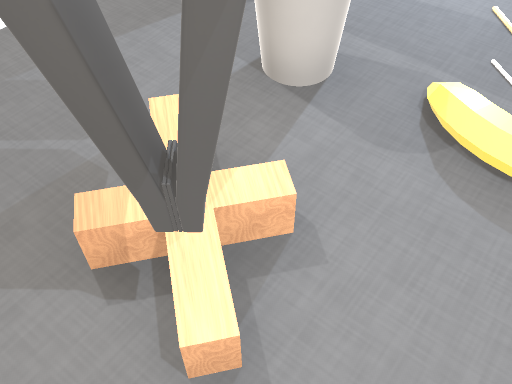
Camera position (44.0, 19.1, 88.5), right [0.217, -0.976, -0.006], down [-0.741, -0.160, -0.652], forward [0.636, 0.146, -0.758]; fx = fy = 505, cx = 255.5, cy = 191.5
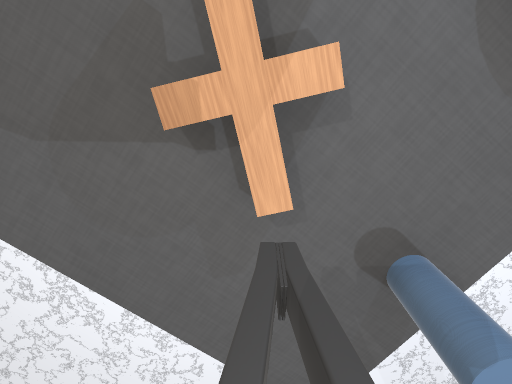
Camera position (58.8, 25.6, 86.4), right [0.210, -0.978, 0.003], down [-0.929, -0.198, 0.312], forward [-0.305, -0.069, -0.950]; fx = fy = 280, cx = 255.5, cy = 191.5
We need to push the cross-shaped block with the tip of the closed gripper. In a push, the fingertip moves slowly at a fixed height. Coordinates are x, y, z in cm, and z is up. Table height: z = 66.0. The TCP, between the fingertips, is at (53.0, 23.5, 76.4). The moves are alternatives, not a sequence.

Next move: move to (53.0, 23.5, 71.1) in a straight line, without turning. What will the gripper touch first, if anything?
Nothing

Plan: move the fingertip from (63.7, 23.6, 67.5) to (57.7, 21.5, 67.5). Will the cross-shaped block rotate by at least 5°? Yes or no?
Yes

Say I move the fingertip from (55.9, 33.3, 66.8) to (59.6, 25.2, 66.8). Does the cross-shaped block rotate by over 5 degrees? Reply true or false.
false

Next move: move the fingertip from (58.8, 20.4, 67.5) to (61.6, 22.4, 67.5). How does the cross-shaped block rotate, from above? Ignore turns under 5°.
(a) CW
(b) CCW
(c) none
b

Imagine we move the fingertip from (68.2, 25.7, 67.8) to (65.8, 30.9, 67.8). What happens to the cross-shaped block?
It slides, and turns counterclockwise by about 20° (seen from above).

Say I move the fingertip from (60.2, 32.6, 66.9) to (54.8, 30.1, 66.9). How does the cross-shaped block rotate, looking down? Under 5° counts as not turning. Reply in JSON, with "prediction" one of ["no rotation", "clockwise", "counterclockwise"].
{"prediction": "counterclockwise"}

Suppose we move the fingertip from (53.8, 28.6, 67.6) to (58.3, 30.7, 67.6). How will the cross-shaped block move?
It slides, and turns clockwise by about 20° (seen from above).

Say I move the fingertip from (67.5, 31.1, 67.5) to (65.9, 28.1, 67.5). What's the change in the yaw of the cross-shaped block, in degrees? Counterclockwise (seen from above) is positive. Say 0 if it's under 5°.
-12

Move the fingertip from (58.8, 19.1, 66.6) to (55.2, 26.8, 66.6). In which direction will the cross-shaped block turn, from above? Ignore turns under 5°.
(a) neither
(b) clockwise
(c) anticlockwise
b

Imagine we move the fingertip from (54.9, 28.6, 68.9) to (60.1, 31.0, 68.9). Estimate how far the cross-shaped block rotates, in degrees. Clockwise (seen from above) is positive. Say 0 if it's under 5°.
34
